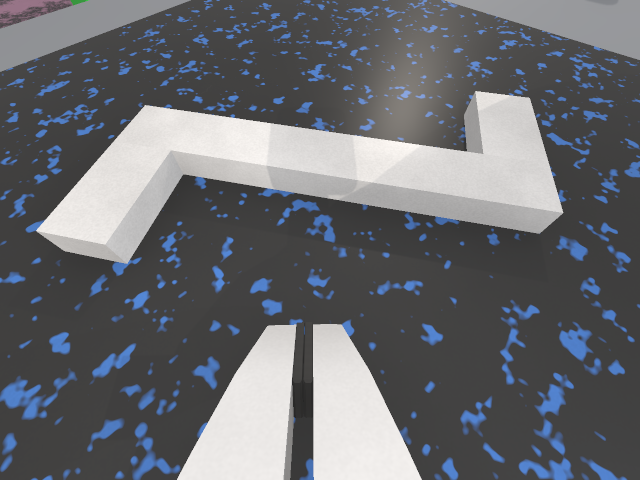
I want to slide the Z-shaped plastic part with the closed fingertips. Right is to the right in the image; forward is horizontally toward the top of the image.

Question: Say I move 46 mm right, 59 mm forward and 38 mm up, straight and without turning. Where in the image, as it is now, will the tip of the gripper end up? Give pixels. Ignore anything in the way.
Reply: [475, 80]

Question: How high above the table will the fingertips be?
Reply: 45 mm

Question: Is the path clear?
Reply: Yes
